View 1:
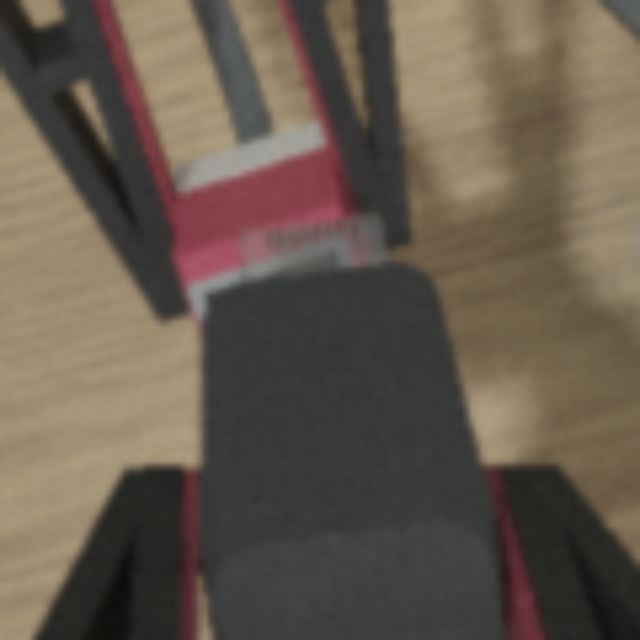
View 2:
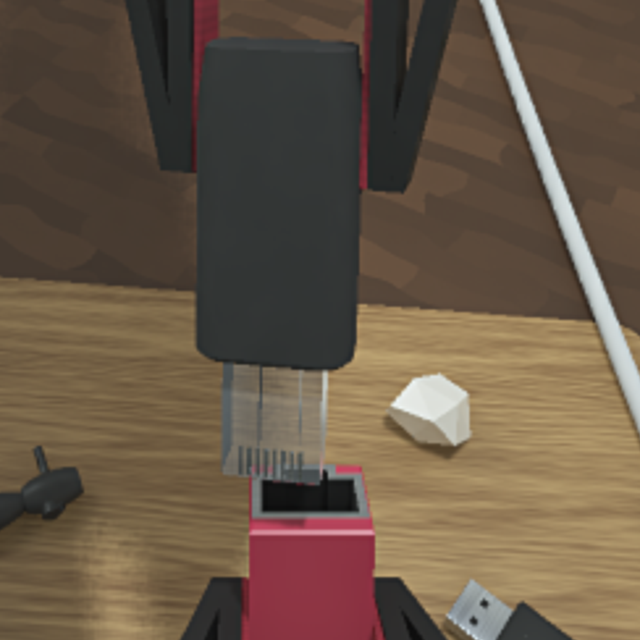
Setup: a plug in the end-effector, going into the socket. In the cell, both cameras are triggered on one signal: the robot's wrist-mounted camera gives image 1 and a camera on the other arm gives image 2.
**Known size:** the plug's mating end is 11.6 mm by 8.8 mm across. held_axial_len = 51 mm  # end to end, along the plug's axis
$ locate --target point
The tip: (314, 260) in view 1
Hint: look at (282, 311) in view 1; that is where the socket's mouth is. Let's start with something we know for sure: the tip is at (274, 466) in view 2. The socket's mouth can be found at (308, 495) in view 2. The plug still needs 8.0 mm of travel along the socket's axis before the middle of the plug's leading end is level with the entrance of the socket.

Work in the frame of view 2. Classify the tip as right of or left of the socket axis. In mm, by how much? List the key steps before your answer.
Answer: Tip at (274, 466), socket at (308, 495)
Gap along the axis ≈ 8.0 mm
Pushed straight in, it lands at (273, 527)
Its miss has a component of 34.5 px left
Scale that way ≈ 8.07 px/mm
Offset = 34.5 / 8.07 = 4.3 mm
=> 4.3 mm left
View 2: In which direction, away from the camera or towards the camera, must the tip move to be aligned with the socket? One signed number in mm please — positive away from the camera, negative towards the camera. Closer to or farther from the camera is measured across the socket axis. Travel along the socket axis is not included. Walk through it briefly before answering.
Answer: View 2: tip at (274, 466), socket at (308, 495)
View 1: tip at (314, 260), socket at (282, 311)
Let g be the gap along the axis, d the offset away from view 2's camera, and s the offset to the right in view 2
s ≈ -4.3 mm
In view 2 it looks 3.1 mm out along the axis: 0.84 g + 0.54 d + 0.01 s = 3.1
In view 1 it looks -3.6 mm out along the axis: 0.39 g + 0.91 d + 0.15 s = -3.6
Solving: g = 8.0 mm, d = -6.7 mm
=> 6.7
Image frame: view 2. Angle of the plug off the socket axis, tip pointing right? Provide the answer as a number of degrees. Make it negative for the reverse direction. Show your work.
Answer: Tip at (274, 466)
50 mm back along its center line: (282, 52)
If it were straight, that would be at (276, 53)
The difference has a component of 6.3 px right
At about 8.93 px/mm, that's 6.3 / 8.93 = 0.7 mm
Its rear end leans asin(0.7 / 50) = 1° that way, so its tip points left
=> -1
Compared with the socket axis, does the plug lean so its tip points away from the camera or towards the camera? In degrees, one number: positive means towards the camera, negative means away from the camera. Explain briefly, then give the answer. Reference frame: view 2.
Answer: If it were straight, the plug would be seen about 59° from end-on
It's seen about 60° from end-on
Its rear end leans 60 - 59 = 1° away from the camera, so its tip points towards the camera
=> 1
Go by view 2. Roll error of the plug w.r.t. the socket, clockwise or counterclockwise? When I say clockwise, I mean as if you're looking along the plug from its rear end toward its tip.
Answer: clockwise
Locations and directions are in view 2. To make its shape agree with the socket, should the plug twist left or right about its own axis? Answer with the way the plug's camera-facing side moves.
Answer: right
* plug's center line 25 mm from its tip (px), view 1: (332, 405)
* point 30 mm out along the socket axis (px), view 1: (299, 483)
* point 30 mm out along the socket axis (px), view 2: (311, 270)
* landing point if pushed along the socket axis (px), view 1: (309, 224)
